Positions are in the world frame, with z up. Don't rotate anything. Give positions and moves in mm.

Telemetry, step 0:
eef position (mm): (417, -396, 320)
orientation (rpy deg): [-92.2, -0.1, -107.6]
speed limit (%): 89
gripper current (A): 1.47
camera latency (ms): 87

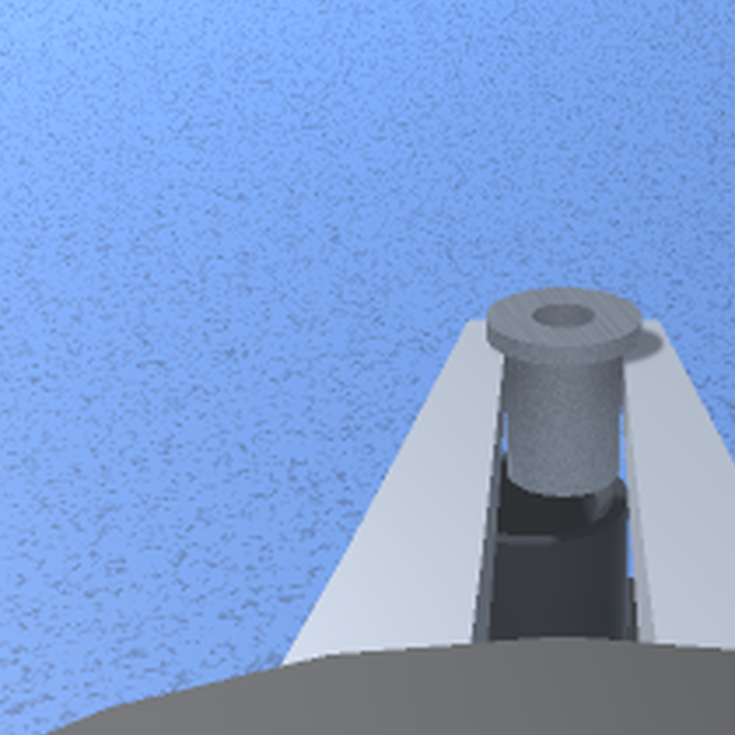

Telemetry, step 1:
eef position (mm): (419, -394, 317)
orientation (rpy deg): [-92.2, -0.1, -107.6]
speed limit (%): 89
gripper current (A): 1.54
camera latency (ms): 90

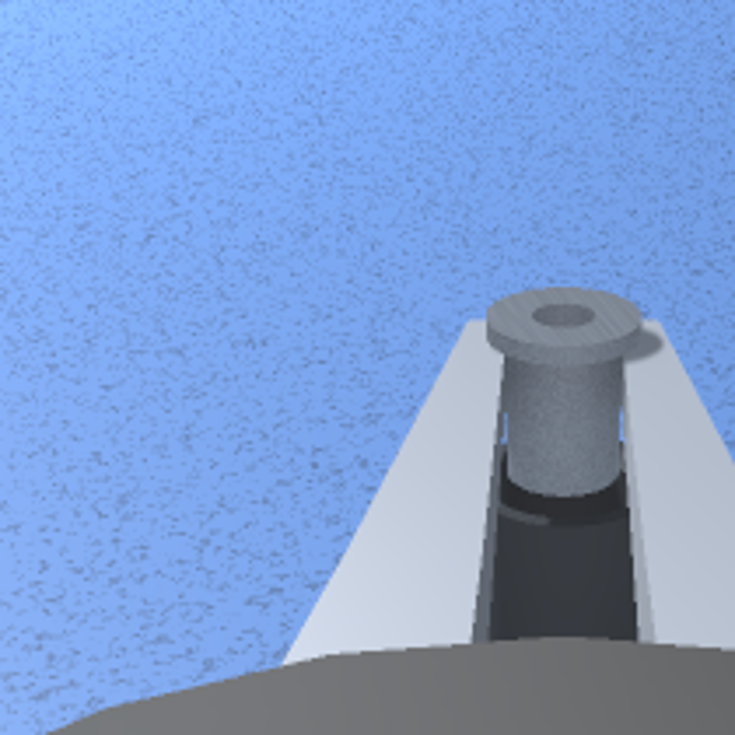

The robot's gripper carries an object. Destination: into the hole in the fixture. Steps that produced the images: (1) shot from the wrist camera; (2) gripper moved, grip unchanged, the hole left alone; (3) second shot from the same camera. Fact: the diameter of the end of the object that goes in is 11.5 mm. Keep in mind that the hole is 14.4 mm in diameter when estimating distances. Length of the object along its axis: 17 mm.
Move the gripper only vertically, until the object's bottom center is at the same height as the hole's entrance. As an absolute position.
(419, -394, 316)
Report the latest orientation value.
[-92.2, -0.1, -107.6]
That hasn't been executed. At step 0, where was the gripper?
(417, -396, 320)
